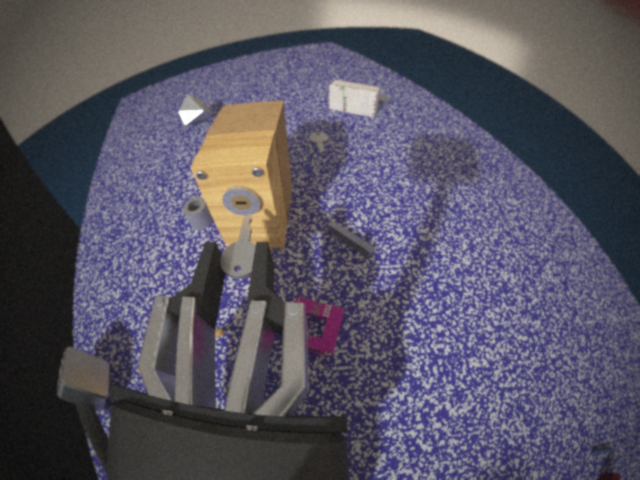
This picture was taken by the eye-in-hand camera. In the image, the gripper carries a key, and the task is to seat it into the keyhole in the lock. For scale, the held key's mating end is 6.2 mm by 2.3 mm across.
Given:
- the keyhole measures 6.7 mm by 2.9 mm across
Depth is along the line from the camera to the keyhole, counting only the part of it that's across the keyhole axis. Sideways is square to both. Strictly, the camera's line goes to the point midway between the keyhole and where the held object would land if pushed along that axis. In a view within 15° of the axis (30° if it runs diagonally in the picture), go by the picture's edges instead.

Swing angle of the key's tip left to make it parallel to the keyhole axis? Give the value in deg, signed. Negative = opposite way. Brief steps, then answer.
Tip at (249, 215)
30 mm back along its center line: (240, 261)
If it were straight, that would be at (240, 261)
The difference has a component of 0.0 px left
At about 1.96 px/mm, that's 0.0 / 1.96 = 0.0 mm
Its rear end leans asin(0.0 / 30) = 0° that way
=> 0
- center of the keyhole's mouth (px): (241, 202)
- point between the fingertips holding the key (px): (240, 254)
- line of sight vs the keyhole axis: 49°
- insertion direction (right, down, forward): [0.00, -0.82, 0.57]
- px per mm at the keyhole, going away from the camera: 1.1
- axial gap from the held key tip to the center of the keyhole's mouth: 10.1 mm
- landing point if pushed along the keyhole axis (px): (252, 202)
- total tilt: 1°
